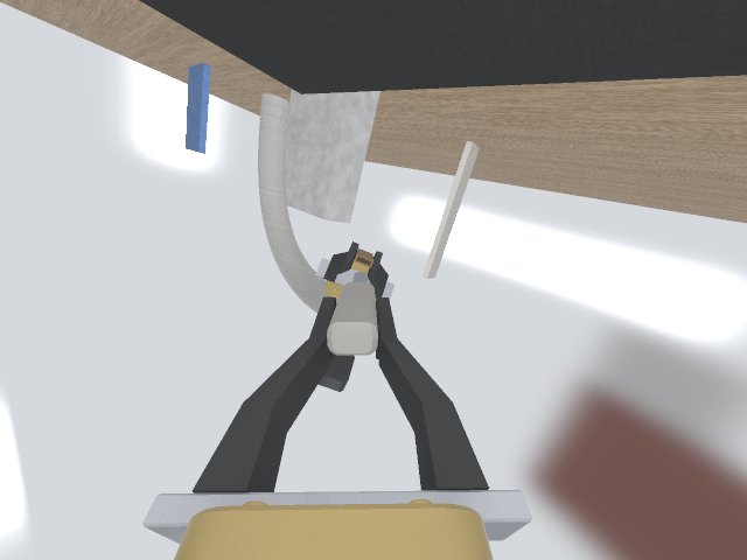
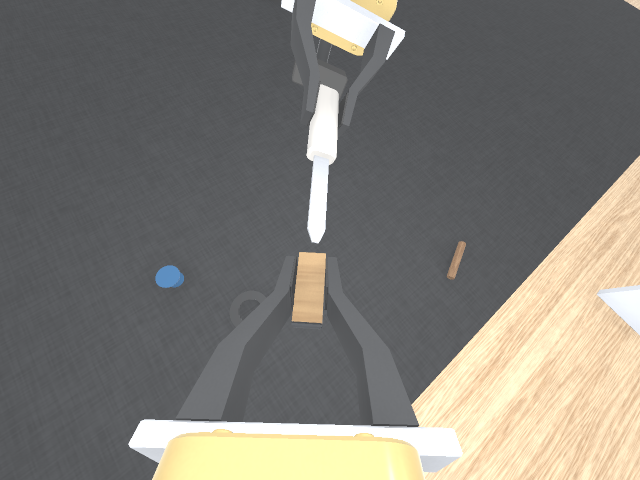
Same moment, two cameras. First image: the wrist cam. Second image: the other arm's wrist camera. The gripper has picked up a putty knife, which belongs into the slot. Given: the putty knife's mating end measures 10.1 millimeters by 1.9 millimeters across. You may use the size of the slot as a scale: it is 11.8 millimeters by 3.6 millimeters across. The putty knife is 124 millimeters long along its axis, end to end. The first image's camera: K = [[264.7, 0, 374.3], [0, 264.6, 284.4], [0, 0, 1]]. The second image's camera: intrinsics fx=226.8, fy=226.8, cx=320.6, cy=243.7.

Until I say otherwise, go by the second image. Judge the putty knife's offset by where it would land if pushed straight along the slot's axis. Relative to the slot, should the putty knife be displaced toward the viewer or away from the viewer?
Away from the viewer
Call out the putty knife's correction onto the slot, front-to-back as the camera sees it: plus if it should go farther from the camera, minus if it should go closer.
+9 mm
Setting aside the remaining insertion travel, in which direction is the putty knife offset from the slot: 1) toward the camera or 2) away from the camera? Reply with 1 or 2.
1
